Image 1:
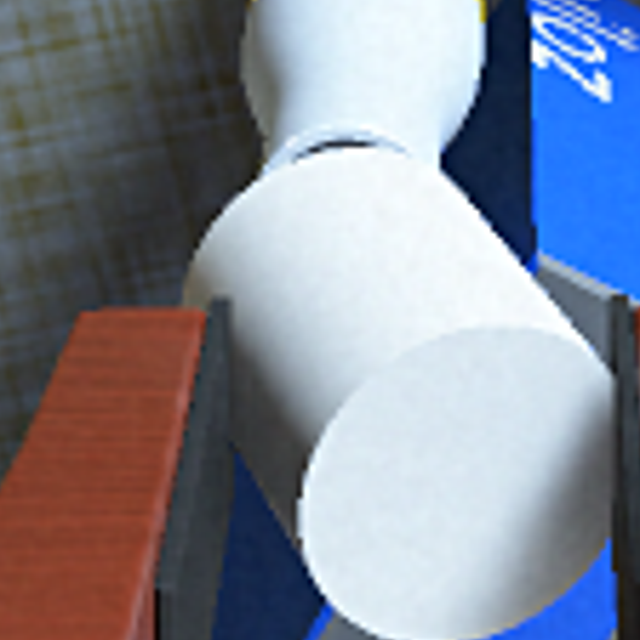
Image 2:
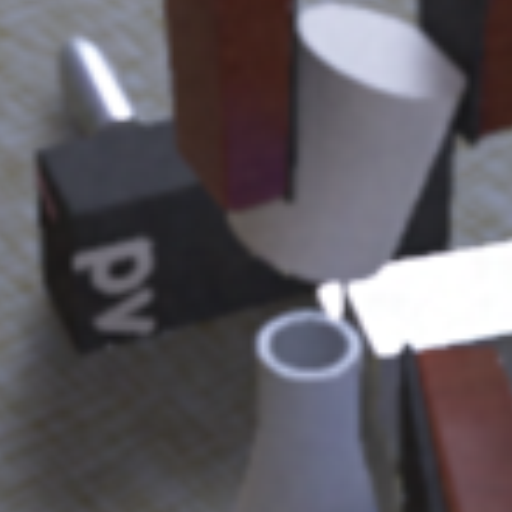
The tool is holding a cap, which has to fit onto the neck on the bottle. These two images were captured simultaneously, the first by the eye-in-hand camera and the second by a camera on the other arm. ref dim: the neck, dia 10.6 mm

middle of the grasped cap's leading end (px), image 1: [334, 292]
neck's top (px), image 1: [345, 209]
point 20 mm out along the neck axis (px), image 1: [328, 359]
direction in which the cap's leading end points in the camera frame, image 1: [-0.40, -0.26, 0.88]
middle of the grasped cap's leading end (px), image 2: [306, 236]
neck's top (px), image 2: [309, 344]
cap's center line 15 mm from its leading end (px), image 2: [358, 109]
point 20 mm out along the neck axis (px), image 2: [311, 186]
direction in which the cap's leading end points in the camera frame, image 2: [-0.35, 0.88, 0.34]
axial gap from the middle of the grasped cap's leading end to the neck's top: 13.4 mm
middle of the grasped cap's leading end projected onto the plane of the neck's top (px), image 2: [305, 340]
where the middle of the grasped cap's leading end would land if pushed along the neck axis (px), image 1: [345, 195]
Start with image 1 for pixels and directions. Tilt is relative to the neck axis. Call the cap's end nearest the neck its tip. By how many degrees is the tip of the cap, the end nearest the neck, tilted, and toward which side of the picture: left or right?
20° to the left
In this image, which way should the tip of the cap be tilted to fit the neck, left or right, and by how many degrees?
Right, 20 degrees
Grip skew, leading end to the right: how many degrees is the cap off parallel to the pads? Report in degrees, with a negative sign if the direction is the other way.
-20
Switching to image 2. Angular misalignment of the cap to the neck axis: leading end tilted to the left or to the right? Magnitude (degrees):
19° left
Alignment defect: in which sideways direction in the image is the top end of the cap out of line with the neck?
Right
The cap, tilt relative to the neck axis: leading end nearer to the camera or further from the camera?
nearer
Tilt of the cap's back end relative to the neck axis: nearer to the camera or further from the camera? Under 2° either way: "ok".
further
